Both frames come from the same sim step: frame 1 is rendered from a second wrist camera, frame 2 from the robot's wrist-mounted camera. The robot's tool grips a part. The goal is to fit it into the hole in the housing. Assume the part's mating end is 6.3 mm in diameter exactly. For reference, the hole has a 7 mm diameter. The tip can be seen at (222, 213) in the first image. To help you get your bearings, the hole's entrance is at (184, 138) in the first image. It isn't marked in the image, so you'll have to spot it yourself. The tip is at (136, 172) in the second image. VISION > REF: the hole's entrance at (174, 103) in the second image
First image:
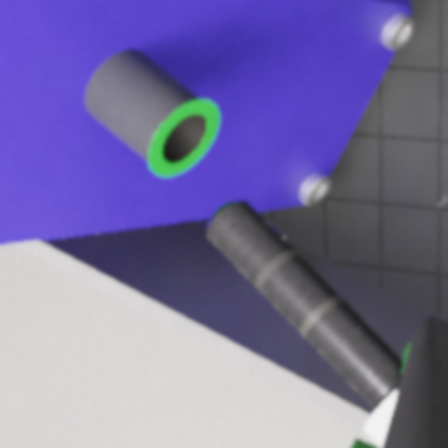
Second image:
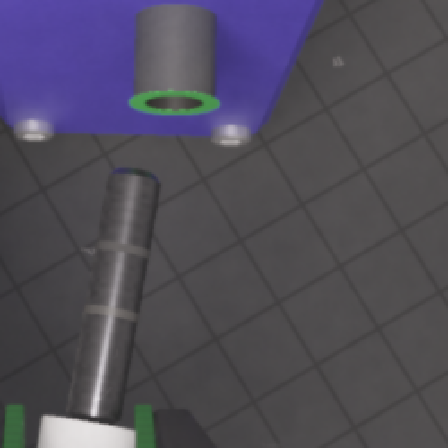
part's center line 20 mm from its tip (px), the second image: (106, 339)

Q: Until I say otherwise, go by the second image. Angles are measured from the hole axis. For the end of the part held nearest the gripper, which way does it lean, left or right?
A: left
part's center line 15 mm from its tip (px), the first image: (311, 305)
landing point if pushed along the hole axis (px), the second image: (137, 101)
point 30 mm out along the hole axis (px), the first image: (378, 297)
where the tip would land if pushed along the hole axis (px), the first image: (169, 169)
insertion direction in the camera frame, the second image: [0.03, -0.99, 0.13]
